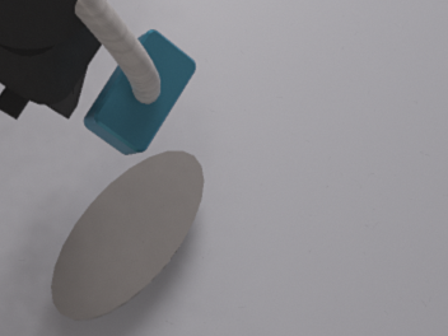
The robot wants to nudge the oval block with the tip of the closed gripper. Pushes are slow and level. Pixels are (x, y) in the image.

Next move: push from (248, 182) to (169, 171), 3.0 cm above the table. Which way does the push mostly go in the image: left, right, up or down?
left

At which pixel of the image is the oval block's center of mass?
(128, 236)

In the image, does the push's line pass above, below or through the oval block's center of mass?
Above it

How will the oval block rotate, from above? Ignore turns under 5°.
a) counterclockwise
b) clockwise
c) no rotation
a
